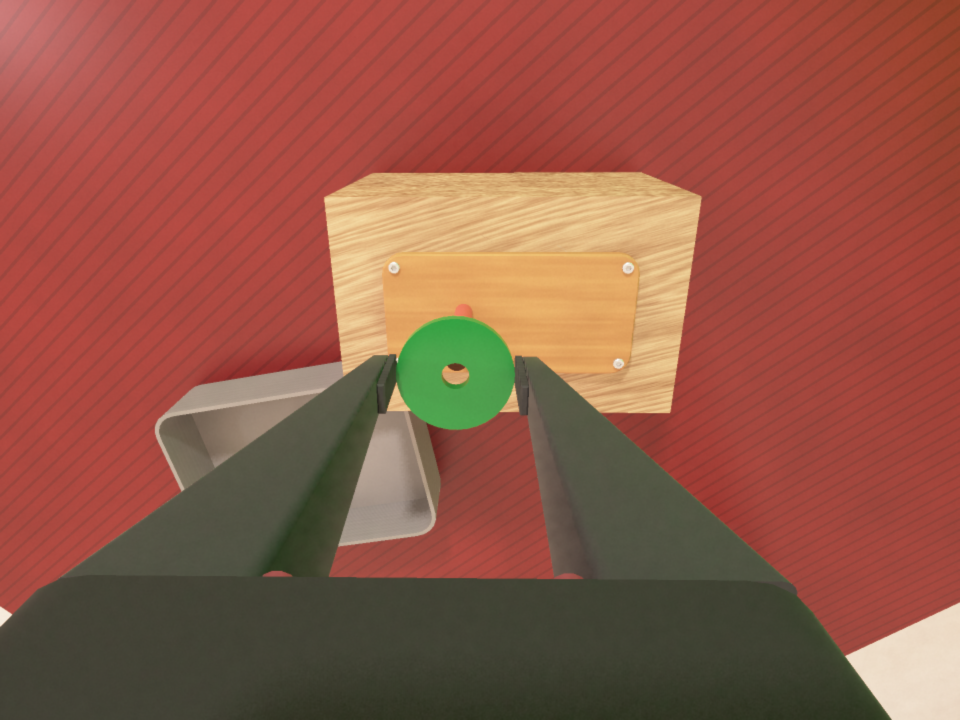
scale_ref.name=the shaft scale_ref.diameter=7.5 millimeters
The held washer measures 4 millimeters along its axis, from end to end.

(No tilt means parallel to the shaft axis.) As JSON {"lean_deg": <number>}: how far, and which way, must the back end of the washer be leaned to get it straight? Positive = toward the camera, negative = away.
{"lean_deg": -3.9}

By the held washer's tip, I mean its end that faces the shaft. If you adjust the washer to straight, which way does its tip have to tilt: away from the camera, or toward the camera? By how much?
Toward the camera, 3.9 degrees

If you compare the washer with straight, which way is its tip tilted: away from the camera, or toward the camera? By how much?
Away from the camera, 3.9 degrees

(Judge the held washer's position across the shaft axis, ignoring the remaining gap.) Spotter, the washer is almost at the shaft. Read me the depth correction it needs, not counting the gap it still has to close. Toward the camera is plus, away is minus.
+0.7 mm

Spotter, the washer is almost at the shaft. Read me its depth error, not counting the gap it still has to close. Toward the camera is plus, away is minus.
-0.7 mm

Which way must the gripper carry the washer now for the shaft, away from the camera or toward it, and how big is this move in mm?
Toward the camera, 0.7 mm.
